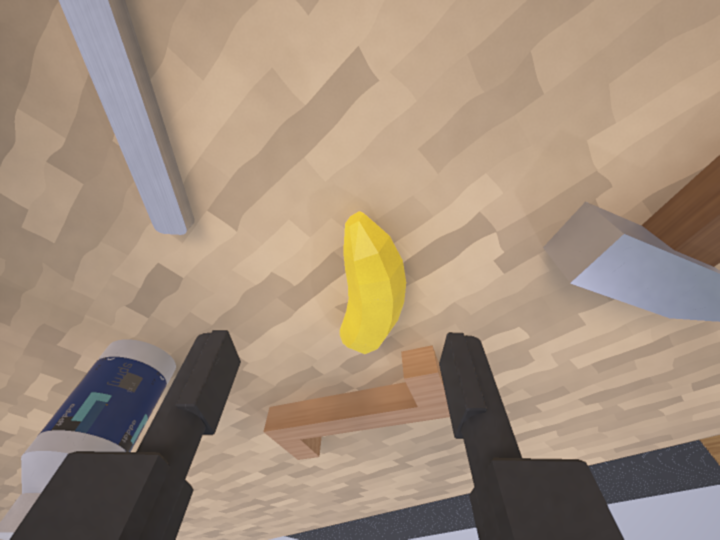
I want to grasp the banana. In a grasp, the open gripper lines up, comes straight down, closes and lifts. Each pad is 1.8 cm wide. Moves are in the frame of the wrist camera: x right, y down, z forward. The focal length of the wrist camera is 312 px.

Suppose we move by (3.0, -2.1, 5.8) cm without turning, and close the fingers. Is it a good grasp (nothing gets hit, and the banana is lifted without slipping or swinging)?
Yes.
